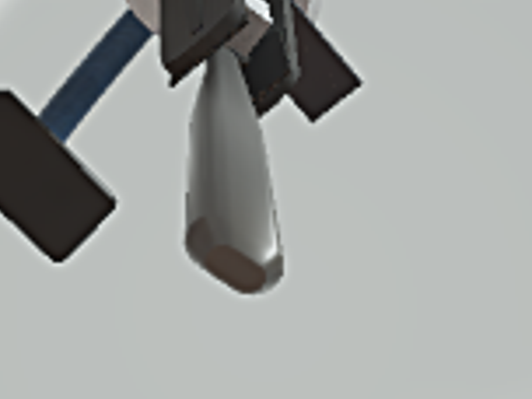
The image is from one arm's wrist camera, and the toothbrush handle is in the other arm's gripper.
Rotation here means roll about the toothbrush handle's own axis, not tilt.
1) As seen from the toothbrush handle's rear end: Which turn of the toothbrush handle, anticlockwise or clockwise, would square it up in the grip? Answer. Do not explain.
anticlockwise

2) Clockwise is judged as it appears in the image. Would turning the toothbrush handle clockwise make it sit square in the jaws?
yes

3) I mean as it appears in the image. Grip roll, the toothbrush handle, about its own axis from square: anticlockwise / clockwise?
anticlockwise

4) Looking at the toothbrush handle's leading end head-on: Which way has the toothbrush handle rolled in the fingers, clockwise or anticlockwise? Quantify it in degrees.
anticlockwise, 13 degrees
